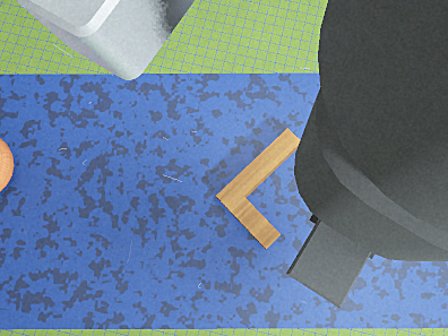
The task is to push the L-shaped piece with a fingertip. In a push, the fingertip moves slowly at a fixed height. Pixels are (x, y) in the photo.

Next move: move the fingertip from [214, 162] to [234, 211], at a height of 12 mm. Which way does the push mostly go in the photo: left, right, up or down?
down

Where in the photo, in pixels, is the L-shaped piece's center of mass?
[257, 188]

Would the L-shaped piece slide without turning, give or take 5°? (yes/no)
no
